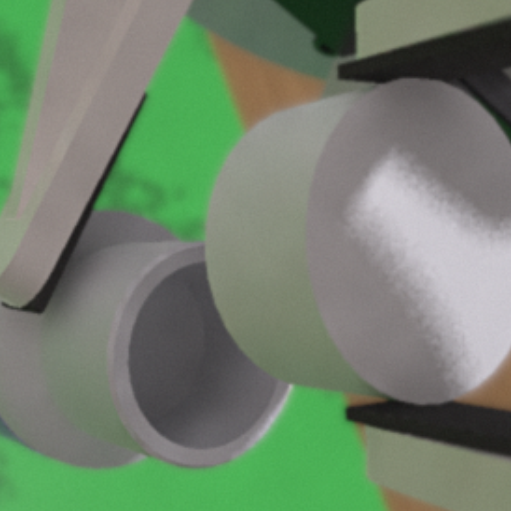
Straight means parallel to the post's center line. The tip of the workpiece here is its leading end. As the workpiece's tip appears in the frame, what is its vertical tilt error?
Tip tilted down

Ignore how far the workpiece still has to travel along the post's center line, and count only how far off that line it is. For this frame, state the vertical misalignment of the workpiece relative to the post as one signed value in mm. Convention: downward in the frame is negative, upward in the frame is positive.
+11.2 mm

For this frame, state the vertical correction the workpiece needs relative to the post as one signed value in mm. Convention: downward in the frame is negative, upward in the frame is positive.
-11.2 mm

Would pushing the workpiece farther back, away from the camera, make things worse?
Yes
